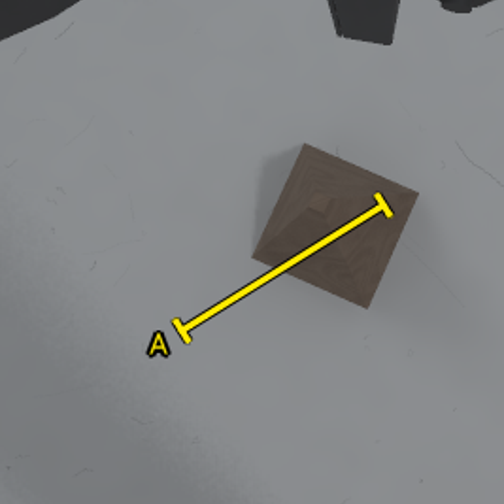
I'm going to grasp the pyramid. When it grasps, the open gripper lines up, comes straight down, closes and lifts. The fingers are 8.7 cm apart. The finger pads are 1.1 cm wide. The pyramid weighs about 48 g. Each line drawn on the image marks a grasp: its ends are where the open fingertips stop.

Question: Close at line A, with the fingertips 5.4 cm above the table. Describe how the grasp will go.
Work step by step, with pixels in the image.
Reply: Open fingertips: [181, 330] and [383, 205]
Way in: clear.
The fingers overlap it by 1.9 cm from their tips.
They only catch its edge, so the first finger pushes it aside.
Answer: A finger catches its edge, and pushes it aside.
